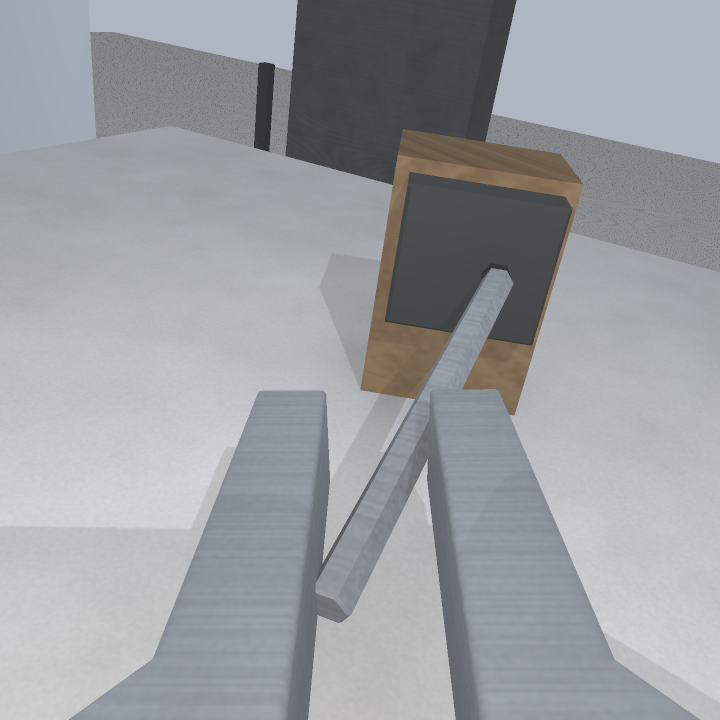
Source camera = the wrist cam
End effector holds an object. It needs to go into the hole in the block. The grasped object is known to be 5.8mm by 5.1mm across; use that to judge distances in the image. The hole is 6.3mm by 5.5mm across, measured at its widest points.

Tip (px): [498, 280]
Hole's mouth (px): [495, 277]
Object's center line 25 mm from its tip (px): [458, 356]
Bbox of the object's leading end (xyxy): [484, 267, 513, 292]
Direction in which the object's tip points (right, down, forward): [0.40, -0.57, 0.71]
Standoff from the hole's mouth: 3.6 mm
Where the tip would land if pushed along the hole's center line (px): [497, 273]
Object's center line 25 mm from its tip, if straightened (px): [512, 341]
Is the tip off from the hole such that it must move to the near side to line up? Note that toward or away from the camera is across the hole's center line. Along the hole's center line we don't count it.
No
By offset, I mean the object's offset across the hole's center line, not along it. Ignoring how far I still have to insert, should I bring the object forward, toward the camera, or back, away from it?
I should bring it back.
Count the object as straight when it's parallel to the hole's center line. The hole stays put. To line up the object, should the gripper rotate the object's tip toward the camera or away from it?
Rotate the tip 3° away from the camera.
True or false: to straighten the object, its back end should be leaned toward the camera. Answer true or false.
true
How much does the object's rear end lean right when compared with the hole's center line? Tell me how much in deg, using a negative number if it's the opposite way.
-20
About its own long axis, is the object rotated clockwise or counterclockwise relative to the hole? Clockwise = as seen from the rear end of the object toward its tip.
Counterclockwise
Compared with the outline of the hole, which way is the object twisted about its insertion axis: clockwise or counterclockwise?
It's twisted counterclockwise.
